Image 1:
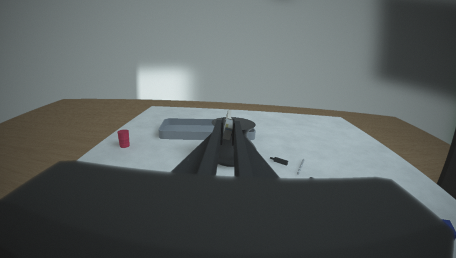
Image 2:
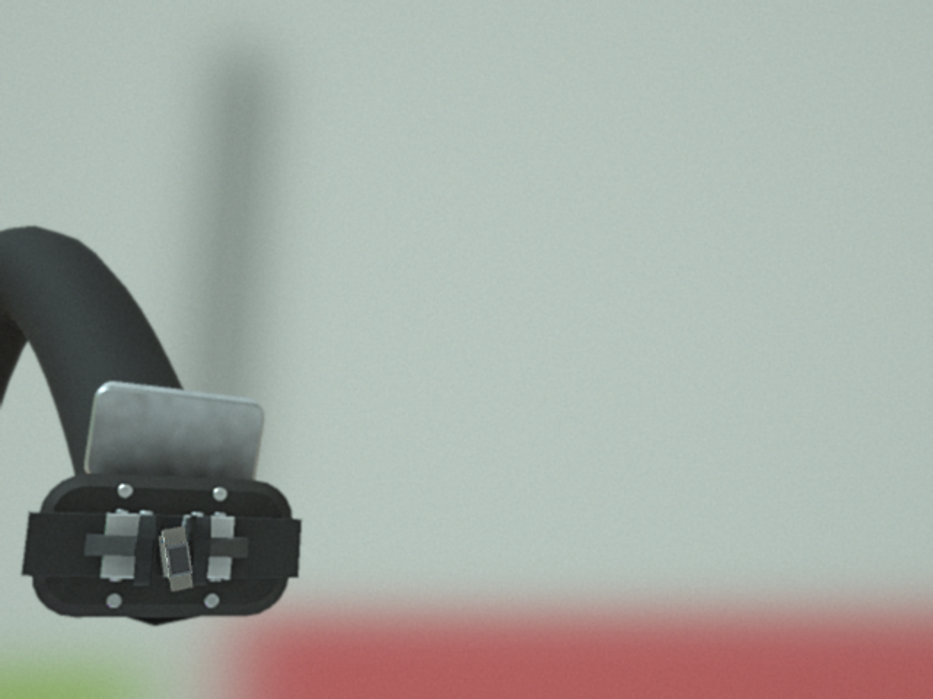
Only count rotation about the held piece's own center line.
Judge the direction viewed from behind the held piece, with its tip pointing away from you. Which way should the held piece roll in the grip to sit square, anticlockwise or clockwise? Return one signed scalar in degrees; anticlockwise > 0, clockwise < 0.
13
